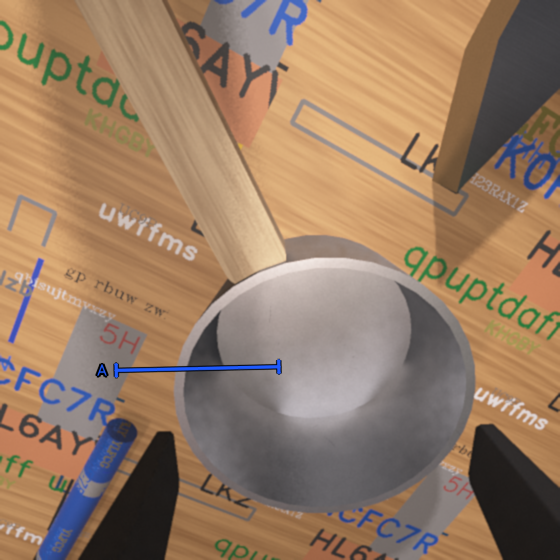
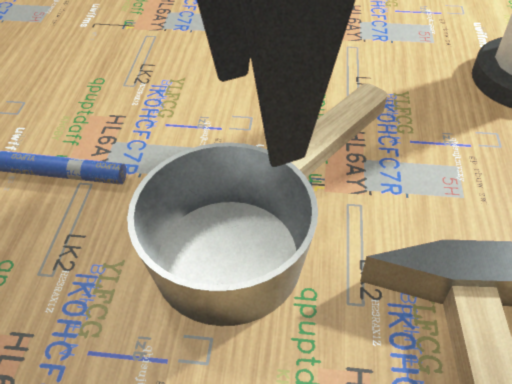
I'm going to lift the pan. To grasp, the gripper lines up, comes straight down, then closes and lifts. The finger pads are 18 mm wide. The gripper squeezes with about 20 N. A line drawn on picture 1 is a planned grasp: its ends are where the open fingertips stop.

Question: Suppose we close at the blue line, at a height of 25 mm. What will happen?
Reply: It's held firmly, and lifts cleanly.
